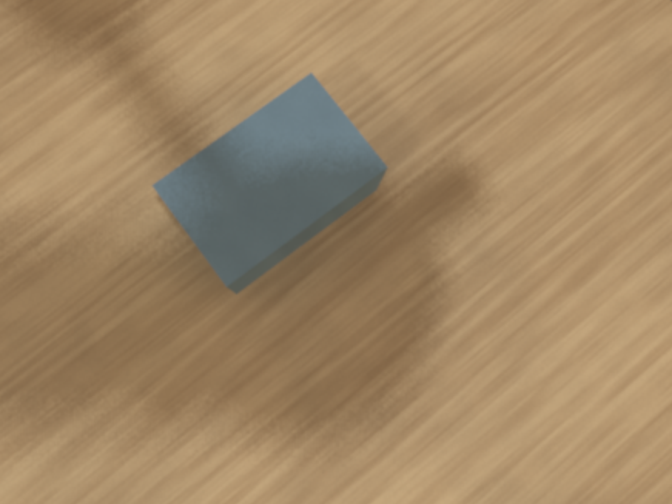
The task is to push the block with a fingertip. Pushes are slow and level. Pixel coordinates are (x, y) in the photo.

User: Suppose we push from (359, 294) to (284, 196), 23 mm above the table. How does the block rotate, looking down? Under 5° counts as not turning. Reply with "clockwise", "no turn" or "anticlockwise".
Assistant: no turn

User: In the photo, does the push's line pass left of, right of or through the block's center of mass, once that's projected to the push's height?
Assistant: Through it

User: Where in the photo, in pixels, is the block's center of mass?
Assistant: (272, 188)

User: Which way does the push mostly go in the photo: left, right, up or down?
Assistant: up
